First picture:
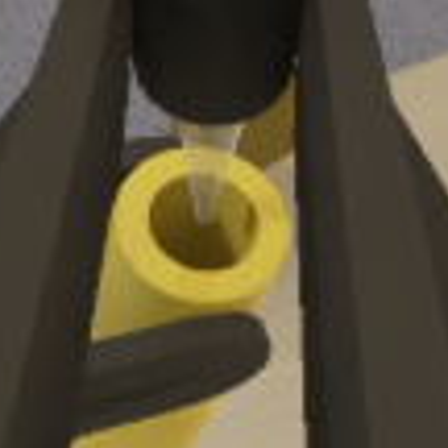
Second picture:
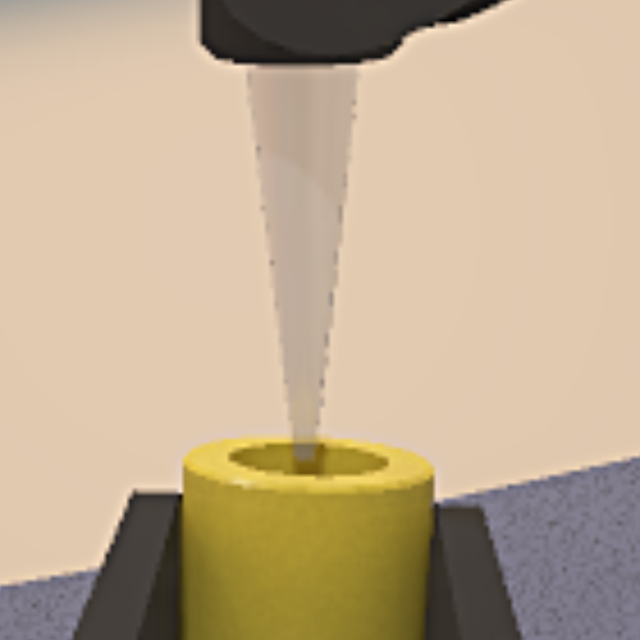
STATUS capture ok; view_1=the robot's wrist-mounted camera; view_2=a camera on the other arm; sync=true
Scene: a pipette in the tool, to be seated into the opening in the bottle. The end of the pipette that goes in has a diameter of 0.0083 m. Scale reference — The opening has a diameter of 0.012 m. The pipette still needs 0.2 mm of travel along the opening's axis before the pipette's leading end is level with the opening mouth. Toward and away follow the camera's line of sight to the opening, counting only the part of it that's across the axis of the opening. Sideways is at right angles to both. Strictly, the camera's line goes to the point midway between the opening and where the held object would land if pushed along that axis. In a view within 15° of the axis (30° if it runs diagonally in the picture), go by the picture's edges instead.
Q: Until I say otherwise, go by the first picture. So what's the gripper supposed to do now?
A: Swing the pipette's tail end 9° right and 3° away from the camera, pivoting on its leading end. Then push it straight in.
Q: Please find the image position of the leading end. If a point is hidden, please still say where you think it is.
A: (204, 217)
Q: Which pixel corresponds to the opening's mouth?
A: (203, 221)
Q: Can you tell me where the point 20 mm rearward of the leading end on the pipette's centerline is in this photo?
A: (210, 121)
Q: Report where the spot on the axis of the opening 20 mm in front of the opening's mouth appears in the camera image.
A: (243, 126)
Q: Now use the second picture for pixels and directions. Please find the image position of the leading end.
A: (304, 455)
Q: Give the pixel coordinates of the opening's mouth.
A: (309, 459)
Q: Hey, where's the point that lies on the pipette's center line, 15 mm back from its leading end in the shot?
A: (303, 261)
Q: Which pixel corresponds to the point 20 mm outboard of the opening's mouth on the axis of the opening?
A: (320, 192)
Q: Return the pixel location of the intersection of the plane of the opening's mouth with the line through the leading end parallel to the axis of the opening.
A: (304, 458)
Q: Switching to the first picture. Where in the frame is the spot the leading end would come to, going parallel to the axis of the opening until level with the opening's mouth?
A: (203, 218)
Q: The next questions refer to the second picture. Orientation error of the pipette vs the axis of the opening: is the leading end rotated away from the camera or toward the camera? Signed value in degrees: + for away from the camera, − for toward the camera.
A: 9
